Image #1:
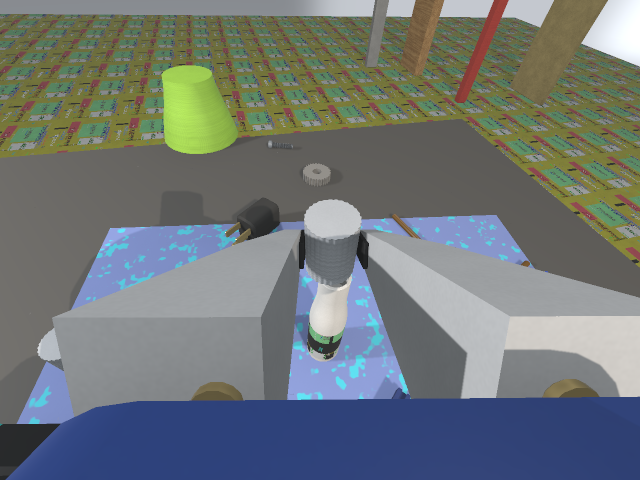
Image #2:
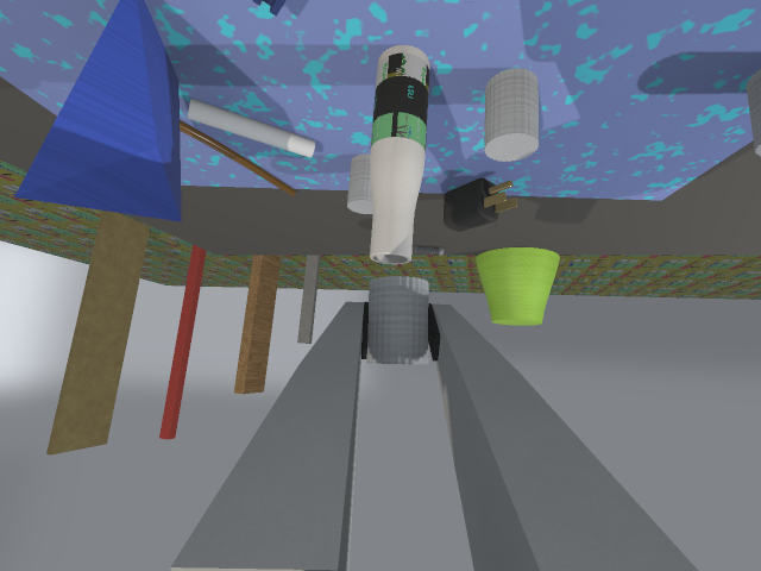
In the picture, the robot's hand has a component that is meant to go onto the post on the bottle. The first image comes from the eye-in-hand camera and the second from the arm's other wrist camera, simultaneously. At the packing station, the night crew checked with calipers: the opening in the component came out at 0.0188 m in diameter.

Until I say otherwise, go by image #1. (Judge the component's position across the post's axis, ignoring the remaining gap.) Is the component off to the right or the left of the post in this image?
The left
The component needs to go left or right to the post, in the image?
Right
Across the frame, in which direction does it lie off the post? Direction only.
left
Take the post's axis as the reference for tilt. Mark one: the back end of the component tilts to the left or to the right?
left
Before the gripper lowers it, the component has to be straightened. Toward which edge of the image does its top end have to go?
Right
